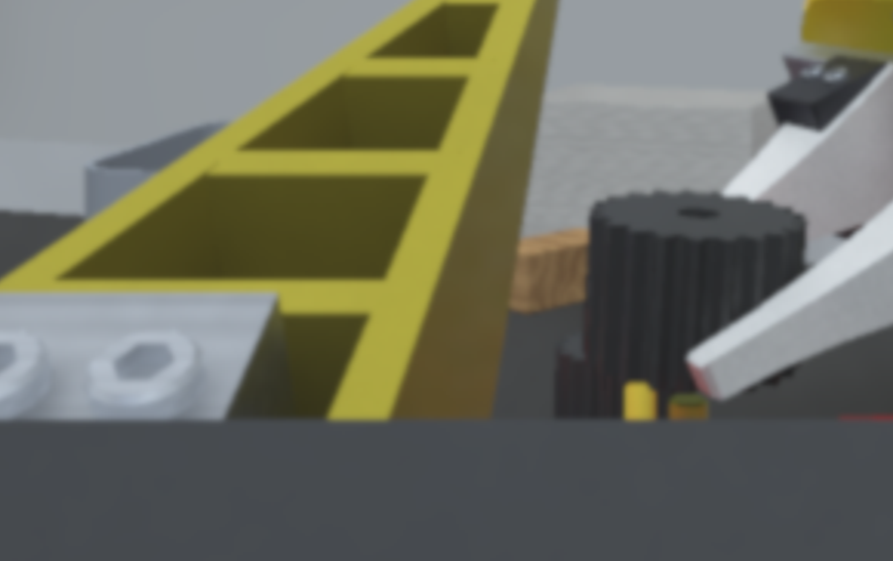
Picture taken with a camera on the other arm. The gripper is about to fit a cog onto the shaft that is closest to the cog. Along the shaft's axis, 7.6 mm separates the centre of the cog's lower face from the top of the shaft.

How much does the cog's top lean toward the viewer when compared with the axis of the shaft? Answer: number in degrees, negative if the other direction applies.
2
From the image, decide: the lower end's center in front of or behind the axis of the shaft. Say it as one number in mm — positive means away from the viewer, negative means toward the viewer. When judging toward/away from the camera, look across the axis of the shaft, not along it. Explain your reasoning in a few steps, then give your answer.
Lower end at (690, 357), shaft at (688, 398)
Gap along the axis ≈ 7.6 mm
Pushed straight on, it lands at (689, 407)
Its miss has a component of 8.9 px toward the viewer
Scale that way ≈ 2.11 px/mm
Offset = 8.9 / 2.11 = 4.2 mm
Answer: -4.2
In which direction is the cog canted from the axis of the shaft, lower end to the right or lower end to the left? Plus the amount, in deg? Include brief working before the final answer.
Lower end at (690, 357)
20 mm back along its center line: (697, 224)
If it were straight, that would be at (692, 223)
The difference has a component of 5.9 px to the right
At about 6.72 px/mm, that's 5.9 / 6.72 = 0.9 mm
Its top leans asin(0.9 / 20) = 3° that way, so its lower end points to the left
Answer: Left, 3 degrees
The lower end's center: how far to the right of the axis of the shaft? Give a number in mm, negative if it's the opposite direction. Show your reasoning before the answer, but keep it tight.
Lower end at (690, 357), shaft at (688, 398)
Gap along the axis ≈ 7.6 mm
Pushed straight on, it lands at (689, 407)
Its miss has a component of 1.2 px to the right
Scale that way ≈ 6.63 px/mm
Offset = 1.2 / 6.63 = 0.2 mm
Answer: 0.2
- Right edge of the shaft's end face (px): (705, 398)
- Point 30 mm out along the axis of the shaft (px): (691, 201)
